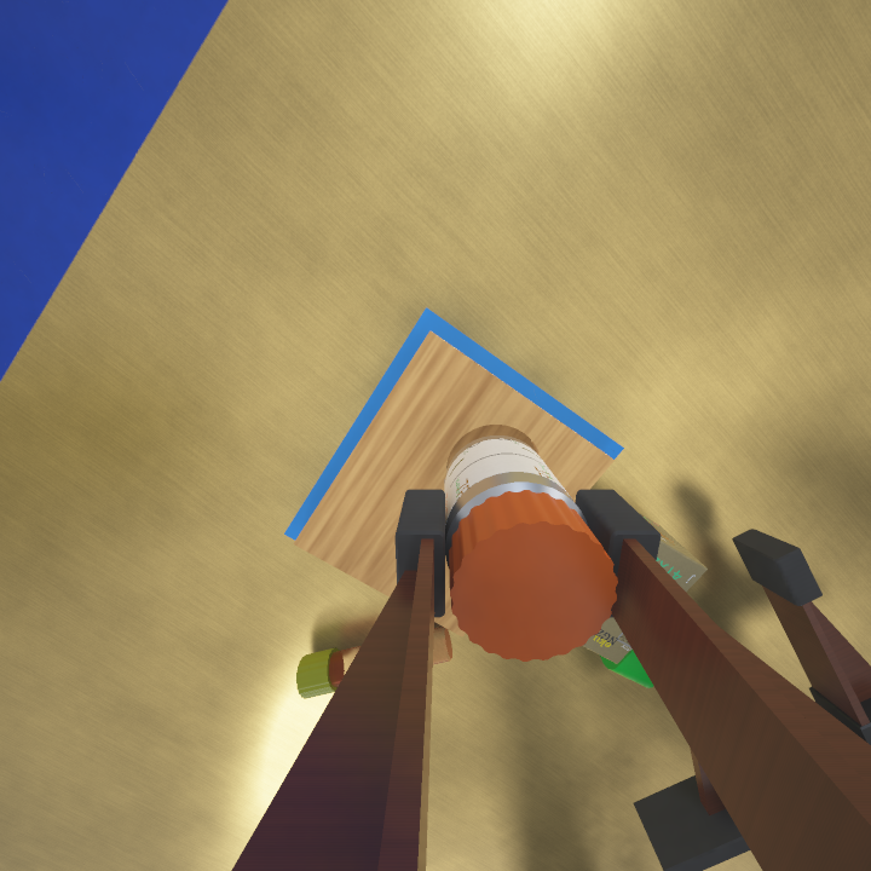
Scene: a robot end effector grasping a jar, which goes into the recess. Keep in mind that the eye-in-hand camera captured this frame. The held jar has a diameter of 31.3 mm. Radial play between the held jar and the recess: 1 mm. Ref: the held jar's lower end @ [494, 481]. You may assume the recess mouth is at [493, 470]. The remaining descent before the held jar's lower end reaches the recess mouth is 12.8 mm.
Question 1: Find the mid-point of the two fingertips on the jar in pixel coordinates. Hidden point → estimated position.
[508, 525]
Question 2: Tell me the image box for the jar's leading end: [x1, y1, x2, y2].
[451, 439, 538, 520]
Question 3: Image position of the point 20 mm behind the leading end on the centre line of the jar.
[505, 513]
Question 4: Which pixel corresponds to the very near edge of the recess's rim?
[479, 427]
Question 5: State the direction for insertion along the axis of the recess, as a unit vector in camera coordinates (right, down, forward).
[0.00, -0.27, 0.96]
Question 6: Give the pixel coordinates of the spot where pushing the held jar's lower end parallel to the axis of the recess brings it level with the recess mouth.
[489, 466]
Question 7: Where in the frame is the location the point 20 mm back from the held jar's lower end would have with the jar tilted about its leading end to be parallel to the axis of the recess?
[505, 513]
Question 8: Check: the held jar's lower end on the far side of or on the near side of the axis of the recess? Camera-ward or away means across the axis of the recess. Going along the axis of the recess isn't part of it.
Near side
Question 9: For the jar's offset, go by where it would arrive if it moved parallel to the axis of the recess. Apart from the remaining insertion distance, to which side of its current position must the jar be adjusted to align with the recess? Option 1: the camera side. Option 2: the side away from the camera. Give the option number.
2
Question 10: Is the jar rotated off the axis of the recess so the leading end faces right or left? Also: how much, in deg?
0°
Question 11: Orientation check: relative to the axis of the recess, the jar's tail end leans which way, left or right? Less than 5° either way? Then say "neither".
neither
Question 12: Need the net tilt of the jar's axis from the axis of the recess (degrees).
0
